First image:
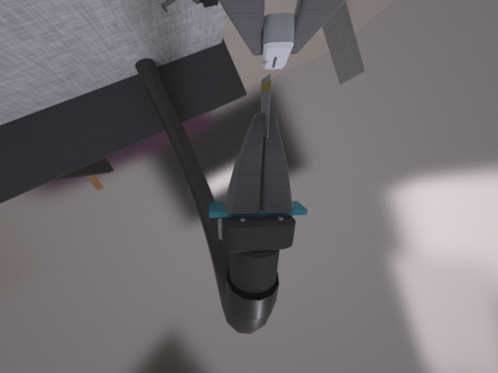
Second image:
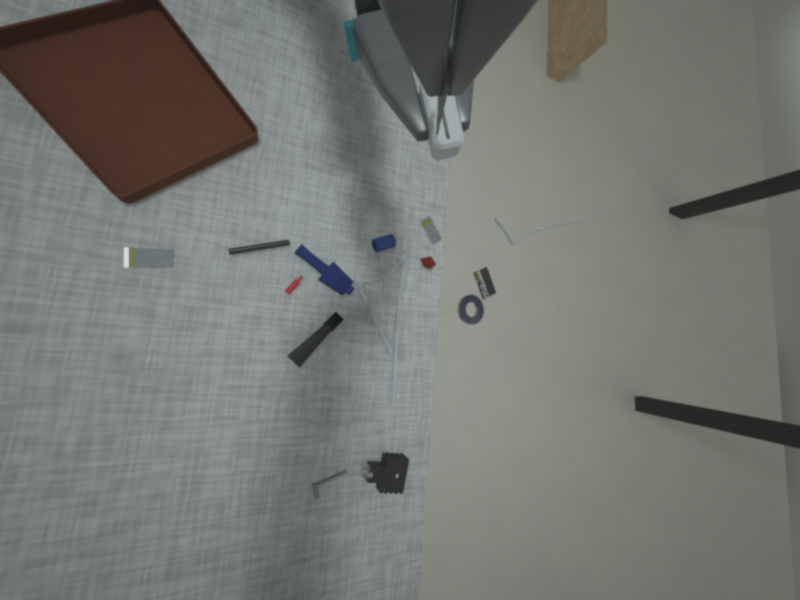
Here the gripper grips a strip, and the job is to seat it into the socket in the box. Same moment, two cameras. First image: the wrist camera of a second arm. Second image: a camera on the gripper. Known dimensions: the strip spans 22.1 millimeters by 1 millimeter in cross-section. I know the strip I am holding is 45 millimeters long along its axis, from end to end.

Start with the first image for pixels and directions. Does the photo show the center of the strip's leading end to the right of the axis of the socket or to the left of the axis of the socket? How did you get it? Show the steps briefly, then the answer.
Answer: Tip at (266, 76), socket at (274, 63)
Gap along the axis ≈ 8.3 mm
Pushed straight in, it lands at (266, 64)
Its miss has a component of 7.9 px left
Scale that way ≈ 1.35 px/mm
Offset = 7.9 / 1.35 = 5.9 mm
Final answer: left
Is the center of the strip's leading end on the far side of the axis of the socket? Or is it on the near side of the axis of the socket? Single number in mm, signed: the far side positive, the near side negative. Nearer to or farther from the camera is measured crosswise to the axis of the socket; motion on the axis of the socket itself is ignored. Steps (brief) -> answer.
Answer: The first image: tip at (266, 76), socket at (274, 63)
The second image: tip at (437, 117), socket at (444, 119)
Let g be the gap along the axis, d the offset away from the first image's camera, and s the offset to the right in the first image
s ≈ -5.8 mm
In the first image it looks 8.5 mm out along the axis: 0.96 g + 0.29 d + 0.01 s = 8.5
In the second image it looks 0.1 mm out along the axis: 0.52 g - 0.73 d + 0.44 s = 0.1
Solving: g = 8.2 mm, d = 2.2 mm
Final answer: 2.2
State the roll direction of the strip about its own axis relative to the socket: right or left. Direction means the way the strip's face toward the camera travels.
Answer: right
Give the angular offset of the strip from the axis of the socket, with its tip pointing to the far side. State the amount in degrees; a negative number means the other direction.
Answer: -3
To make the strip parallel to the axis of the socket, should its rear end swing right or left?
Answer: right
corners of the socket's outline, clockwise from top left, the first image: (274, 57), (277, 56), (274, 68), (271, 68)
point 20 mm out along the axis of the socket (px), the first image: (273, 92)
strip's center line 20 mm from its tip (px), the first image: (265, 105)
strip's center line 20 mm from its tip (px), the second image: (442, 95)
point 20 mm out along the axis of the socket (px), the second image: (450, 96)
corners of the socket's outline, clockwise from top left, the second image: (437, 100), (441, 99), (450, 138), (446, 139)
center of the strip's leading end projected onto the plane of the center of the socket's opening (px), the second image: (435, 125)
